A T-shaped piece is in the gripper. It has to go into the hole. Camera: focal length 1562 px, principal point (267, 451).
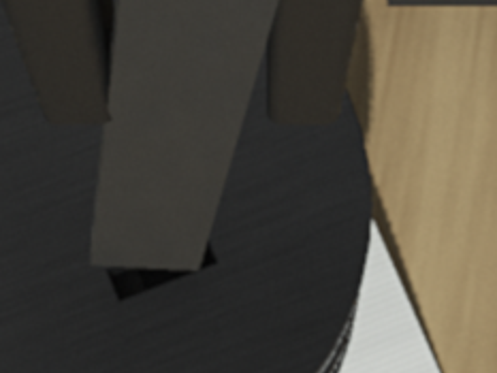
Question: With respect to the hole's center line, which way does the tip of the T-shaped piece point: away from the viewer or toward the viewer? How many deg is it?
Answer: toward, 2°
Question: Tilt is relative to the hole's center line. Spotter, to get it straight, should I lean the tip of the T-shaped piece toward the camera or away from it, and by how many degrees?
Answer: Away from the camera, 2°
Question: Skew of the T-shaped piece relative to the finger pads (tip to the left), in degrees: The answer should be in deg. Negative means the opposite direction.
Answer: 8
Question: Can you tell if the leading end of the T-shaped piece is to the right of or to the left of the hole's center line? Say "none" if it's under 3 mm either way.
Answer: none
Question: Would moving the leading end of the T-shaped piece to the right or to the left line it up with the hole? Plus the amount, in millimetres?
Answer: left, 0.1 mm
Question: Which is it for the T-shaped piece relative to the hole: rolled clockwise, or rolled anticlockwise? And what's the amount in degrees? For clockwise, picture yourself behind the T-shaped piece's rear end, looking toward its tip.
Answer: clockwise, 22°
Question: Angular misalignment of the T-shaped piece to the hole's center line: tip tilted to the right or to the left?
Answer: left
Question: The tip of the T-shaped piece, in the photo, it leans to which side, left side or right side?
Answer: left
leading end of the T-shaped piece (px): (145, 217)
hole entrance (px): (149, 234)
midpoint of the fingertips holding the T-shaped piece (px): (191, 73)
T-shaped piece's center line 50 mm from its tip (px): (182, 19)
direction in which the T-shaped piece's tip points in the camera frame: [-0.15, 0.24, 0.96]
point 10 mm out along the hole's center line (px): (143, 210)
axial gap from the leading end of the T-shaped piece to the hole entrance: 7.4 mm
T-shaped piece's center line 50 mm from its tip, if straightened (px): (104, 49)
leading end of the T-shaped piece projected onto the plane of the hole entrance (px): (150, 235)
